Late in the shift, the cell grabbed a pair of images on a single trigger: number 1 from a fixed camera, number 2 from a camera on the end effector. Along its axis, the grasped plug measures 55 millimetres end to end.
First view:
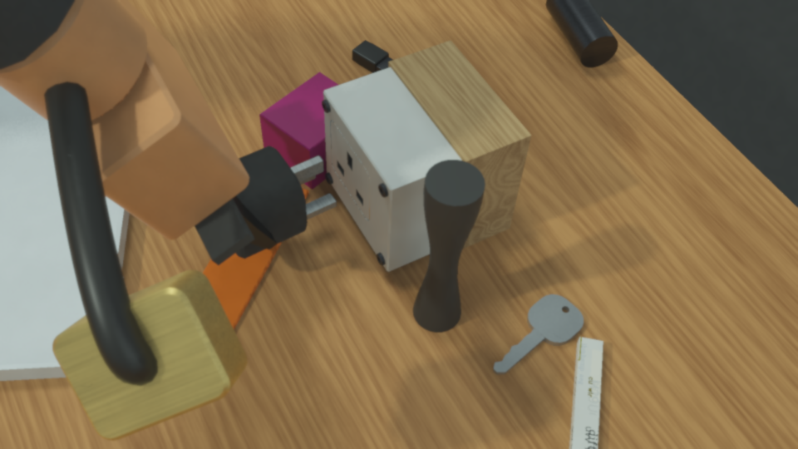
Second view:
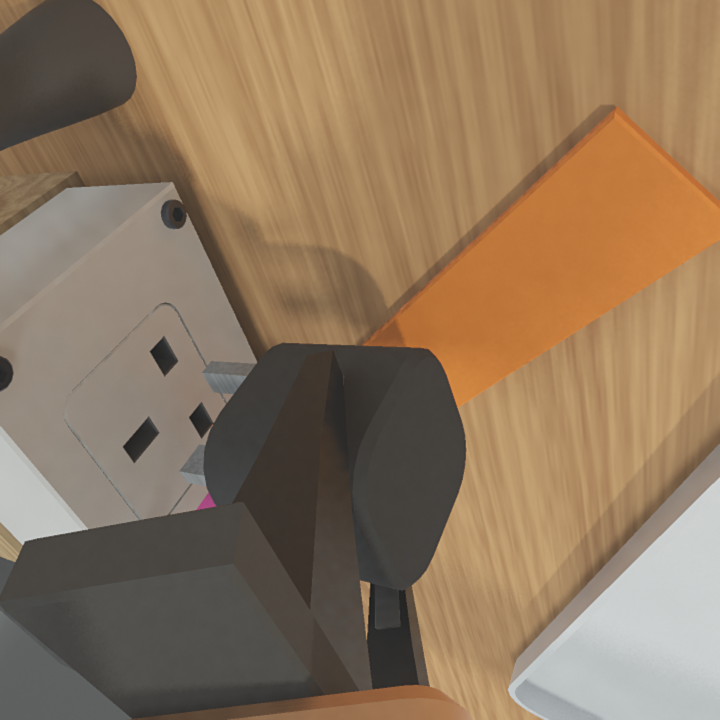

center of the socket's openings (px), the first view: (349,170)
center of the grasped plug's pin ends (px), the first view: (322,173)
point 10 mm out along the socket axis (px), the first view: (332,177)
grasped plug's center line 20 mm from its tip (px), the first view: (287,188)
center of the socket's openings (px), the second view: (160,416)
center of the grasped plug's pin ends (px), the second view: (209,438)
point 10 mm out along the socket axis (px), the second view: (192,422)
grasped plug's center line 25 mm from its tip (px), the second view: (295,450)
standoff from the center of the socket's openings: 13.3 mm
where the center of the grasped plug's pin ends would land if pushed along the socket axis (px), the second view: (168,430)
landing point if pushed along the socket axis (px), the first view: (345,164)
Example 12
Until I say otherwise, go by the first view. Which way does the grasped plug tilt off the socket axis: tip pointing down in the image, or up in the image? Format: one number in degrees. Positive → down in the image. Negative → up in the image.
-3
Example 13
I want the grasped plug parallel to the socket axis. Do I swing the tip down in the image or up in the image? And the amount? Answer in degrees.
3 degrees down
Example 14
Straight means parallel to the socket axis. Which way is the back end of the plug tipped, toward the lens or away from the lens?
Toward the lens
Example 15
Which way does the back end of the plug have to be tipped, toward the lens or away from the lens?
Away from the lens
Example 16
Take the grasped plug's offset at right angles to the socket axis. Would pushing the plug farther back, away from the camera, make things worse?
Yes
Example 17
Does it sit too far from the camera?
Yes.
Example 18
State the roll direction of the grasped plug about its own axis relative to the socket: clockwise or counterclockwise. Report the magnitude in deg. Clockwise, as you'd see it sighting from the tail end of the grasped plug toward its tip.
1 degree counterclockwise
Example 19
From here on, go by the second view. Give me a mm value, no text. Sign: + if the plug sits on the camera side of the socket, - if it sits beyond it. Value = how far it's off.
-3.4
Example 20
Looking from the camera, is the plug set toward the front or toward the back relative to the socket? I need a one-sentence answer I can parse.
It is set toward the back.
